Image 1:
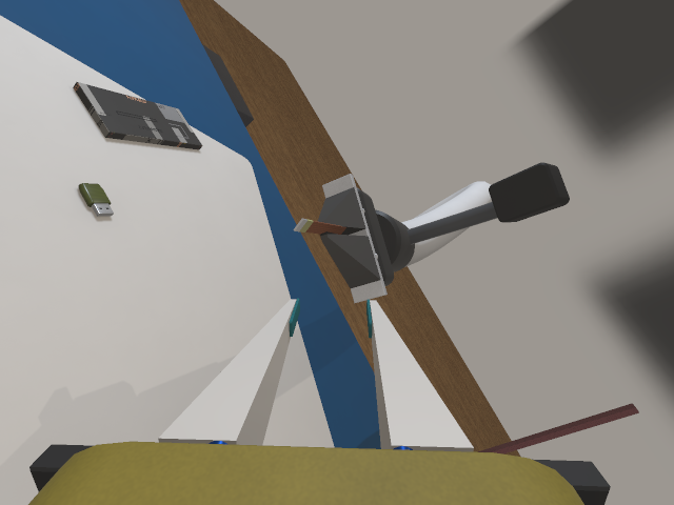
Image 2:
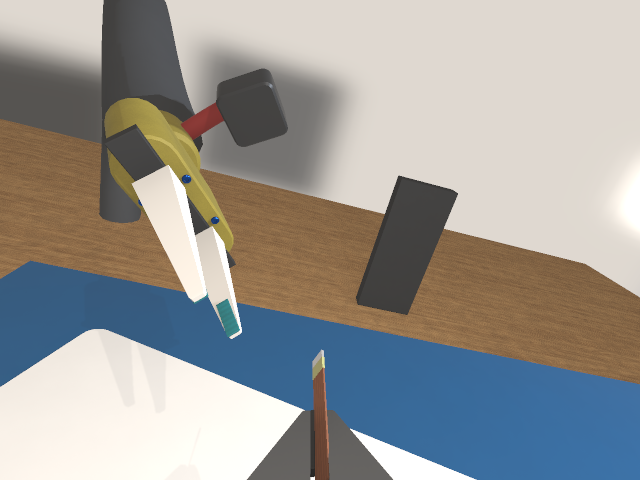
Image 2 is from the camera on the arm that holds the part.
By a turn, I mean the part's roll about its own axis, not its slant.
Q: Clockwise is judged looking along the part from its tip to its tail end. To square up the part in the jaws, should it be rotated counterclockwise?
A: no
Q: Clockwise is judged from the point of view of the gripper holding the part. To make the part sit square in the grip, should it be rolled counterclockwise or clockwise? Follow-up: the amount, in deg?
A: counterclockwise, 30°
